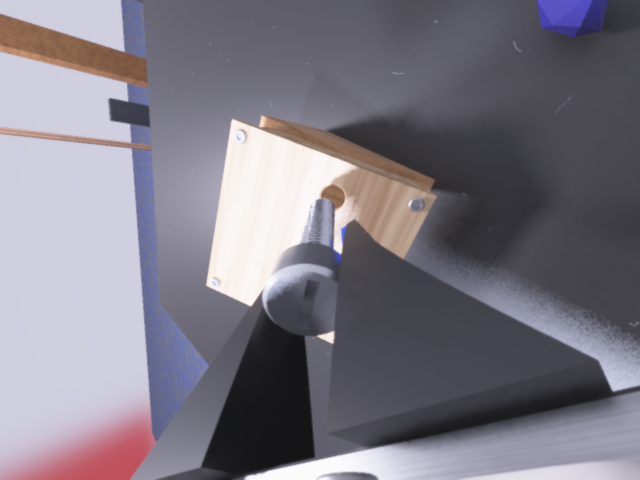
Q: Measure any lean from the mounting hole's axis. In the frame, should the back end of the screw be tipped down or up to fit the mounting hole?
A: up
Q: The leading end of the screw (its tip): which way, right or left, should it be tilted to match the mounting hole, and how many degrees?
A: Right, 11°
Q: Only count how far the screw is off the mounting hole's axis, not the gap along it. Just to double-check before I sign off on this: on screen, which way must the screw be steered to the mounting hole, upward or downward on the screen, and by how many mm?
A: Upward, 1 mm
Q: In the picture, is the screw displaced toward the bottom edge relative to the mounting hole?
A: Yes
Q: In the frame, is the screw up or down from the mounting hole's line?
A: It's down from the line in the frame.
